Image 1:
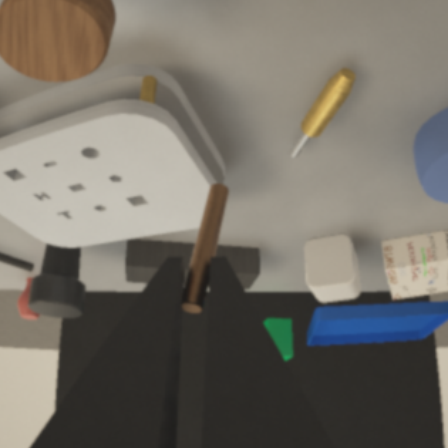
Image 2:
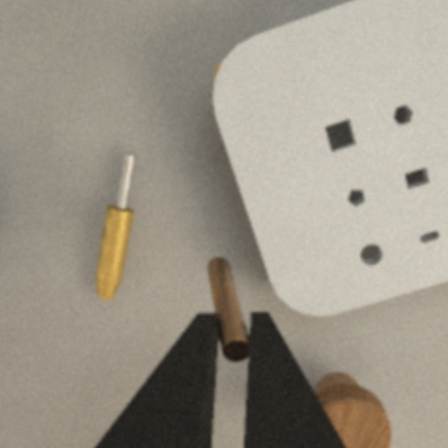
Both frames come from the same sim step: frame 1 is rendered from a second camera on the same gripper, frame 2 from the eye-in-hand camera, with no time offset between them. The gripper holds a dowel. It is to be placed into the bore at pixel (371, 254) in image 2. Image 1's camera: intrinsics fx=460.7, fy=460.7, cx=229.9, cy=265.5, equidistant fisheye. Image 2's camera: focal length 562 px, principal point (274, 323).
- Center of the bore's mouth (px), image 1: (90, 153)
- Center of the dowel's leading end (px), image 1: (219, 189)
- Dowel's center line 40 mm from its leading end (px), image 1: (193, 300)
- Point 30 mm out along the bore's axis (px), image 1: (77, 230)
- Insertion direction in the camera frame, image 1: [-0.01, -0.93, 0.37]
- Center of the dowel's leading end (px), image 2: (218, 267)
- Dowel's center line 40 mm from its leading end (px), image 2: (235, 344)
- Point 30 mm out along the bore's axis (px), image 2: (391, 285)
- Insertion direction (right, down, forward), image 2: [0.00, -0.37, 0.93]
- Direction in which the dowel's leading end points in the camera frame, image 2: [-0.18, -0.50, 0.85]
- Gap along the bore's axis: 15.4 mm
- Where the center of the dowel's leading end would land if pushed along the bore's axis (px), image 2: (223, 253)
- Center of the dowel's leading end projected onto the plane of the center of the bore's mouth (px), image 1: (219, 150)
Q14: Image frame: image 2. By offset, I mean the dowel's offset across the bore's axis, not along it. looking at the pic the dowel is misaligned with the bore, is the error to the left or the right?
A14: to the left
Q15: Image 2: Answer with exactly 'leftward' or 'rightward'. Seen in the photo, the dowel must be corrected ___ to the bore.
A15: rightward
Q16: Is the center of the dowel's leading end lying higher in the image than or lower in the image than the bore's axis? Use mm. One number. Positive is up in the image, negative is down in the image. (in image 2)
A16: +0.6
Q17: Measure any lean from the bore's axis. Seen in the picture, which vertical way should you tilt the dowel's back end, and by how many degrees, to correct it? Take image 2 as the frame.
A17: Up, 9°
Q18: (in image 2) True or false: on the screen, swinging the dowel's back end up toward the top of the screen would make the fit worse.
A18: False
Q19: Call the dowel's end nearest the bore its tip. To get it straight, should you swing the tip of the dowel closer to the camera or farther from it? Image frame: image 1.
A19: closer
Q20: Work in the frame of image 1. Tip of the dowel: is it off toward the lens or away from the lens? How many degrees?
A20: Away from the lens, 7°
